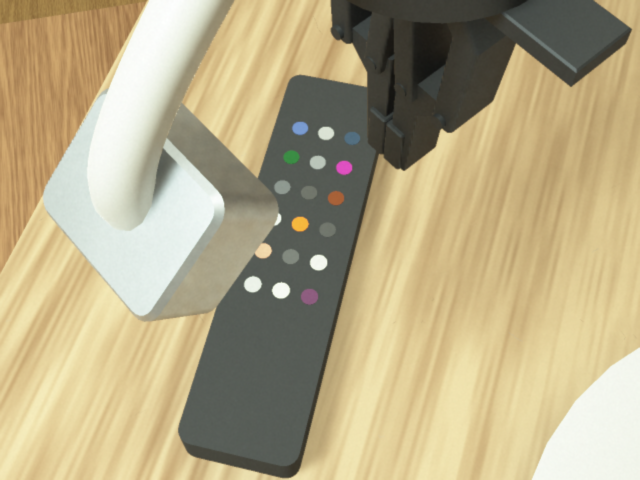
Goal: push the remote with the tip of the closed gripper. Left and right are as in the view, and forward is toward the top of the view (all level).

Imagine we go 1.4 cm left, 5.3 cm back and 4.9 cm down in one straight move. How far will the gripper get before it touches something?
All the way
